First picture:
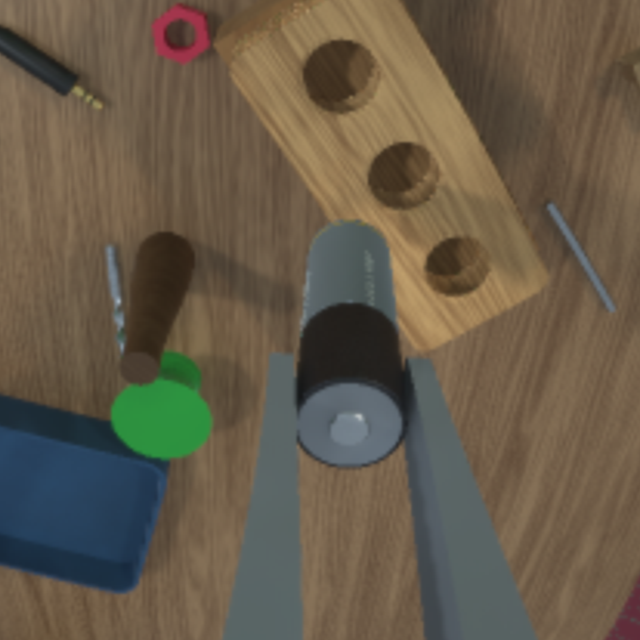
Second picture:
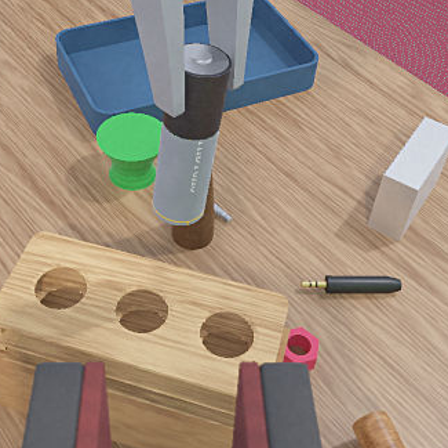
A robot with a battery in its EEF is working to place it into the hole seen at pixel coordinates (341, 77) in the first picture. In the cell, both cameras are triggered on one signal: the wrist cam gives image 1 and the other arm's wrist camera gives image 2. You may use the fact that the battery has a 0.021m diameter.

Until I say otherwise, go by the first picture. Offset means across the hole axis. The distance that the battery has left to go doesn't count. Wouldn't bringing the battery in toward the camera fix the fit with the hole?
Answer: Yes

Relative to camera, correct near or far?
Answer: Near

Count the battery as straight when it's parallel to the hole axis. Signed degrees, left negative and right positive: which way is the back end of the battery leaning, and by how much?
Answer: -5°

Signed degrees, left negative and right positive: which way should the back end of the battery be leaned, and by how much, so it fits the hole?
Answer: +5°

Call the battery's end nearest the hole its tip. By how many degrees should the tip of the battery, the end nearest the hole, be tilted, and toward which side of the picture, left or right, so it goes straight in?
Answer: 5° to the left

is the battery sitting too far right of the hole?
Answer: no

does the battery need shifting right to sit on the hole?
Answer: yes

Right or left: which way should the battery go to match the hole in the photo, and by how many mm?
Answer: Right, 12 mm

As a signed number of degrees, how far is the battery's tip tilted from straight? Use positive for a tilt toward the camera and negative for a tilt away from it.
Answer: -2°
